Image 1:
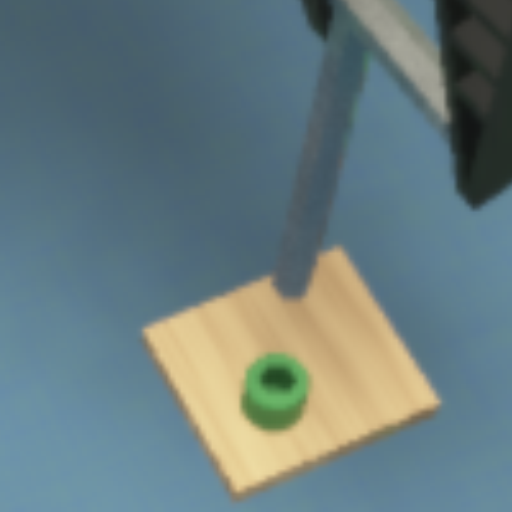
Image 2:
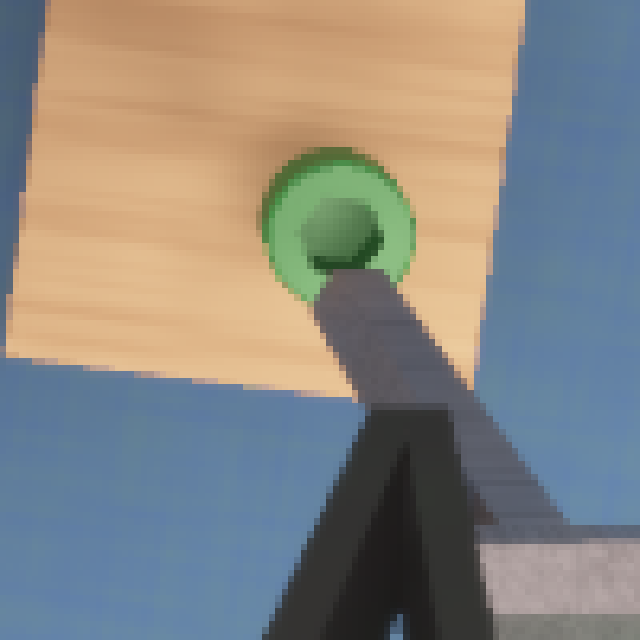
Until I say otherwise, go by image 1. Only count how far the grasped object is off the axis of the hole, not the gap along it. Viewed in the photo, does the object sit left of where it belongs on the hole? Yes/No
Yes
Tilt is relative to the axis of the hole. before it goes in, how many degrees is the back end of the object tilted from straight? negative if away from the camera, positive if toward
+2°
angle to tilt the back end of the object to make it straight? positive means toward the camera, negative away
-2°
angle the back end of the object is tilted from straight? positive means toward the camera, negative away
+2°
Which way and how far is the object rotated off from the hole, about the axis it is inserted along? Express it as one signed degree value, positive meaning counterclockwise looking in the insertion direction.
+7°
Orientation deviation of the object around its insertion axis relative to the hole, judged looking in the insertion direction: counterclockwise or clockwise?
counterclockwise
